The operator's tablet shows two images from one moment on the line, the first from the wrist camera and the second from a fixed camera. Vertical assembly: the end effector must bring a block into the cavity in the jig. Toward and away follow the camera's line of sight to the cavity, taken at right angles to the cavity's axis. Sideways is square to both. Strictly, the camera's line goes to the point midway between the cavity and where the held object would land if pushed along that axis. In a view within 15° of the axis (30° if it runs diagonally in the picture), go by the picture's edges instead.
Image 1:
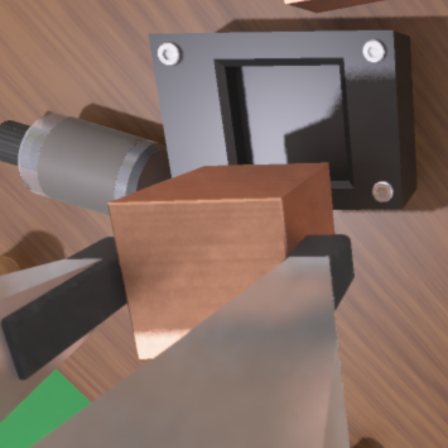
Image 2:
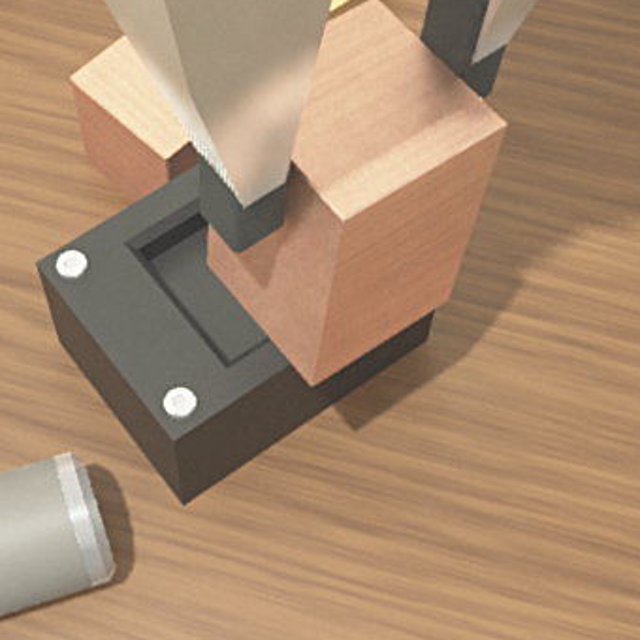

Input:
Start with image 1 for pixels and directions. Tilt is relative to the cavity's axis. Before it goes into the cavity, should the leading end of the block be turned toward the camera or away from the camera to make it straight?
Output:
toward
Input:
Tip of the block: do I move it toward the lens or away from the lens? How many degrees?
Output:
Toward the lens, 4°
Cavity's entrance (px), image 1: (285, 125)
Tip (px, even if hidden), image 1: (274, 223)
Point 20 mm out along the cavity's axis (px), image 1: (260, 132)
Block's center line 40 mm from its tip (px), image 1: (224, 267)
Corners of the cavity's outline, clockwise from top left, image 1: (221, 66), (337, 65), (346, 181), (237, 182)
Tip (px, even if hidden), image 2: (326, 283)
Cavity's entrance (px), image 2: (247, 258)
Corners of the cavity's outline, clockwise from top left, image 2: (136, 244), (263, 166), (359, 272), (229, 356)
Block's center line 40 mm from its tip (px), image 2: (352, 142)
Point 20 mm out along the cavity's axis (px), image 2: (245, 202)
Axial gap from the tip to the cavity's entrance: 21.0 mm
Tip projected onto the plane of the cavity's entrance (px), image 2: (322, 337)
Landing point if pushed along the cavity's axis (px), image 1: (298, 207)
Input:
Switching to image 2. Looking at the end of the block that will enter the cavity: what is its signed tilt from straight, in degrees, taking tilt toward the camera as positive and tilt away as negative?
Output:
3°
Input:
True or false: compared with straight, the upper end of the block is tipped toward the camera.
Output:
False
